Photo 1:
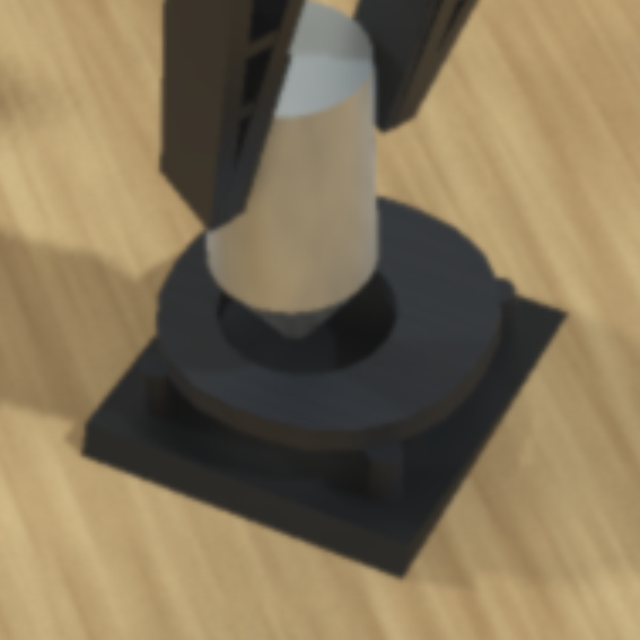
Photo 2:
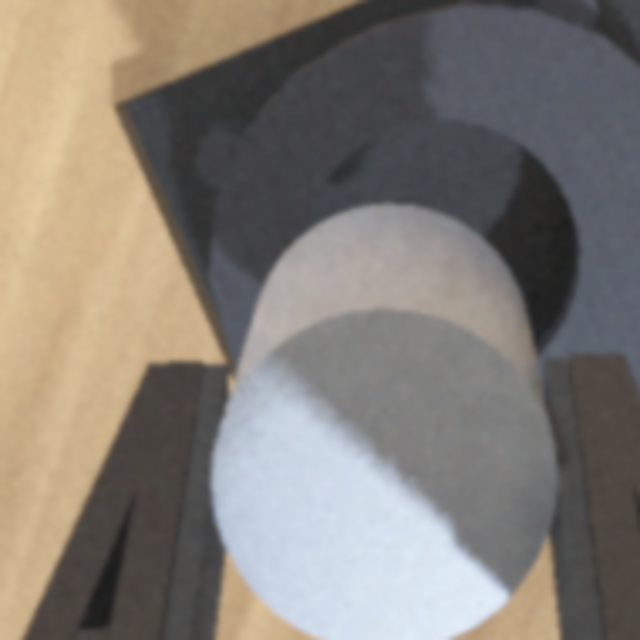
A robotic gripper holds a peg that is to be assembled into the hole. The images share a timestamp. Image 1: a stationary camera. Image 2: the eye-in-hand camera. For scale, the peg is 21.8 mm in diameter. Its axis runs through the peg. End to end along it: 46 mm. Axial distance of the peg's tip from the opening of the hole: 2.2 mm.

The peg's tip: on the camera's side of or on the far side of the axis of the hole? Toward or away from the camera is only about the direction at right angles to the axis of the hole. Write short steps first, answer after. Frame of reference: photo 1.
Photo 1: leading end at [296, 325], hole at [307, 309]
Photo 2: leading end at [392, 300], hole at [441, 257]
Let g be the gap along the axis, d the offset away from photo 1's camera, and s the offset to the right in photo 1
s ≈ -1.6 mm
In photo 1 it looks -2.0 mm out along the axis: 0.71 g + 0.7 d = -2.0
In photo 2 it looks 3.3 mm out along the axis: 0.22 g - 0.75 d + 0.62 s = 3.3
Solving: g = 2.2 mm, d = -5.1 mm
So: Camera's side
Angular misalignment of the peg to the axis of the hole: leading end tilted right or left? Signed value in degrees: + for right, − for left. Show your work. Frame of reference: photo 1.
Leading end at [296, 325]
30 mm back along its center line: [287, 153]
If it were straight, that would be at [287, 153]
The difference has a component of 0.0 px right
At about 8.03 px/mm, that's 0.0 / 8.03 = 0.0 mm
Its back end leans asin(0.0 / 30) = 0° that way
So: 0
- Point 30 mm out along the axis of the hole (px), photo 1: [299, 139]
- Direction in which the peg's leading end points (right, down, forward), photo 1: [-0.03, 0.62, 0.78]
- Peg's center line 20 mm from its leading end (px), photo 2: [389, 366]
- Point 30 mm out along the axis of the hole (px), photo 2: [447, 352]
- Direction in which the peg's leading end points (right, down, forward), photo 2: [-0.01, -0.02, 1.00]
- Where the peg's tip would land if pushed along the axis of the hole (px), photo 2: [392, 294]
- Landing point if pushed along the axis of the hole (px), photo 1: [297, 337]
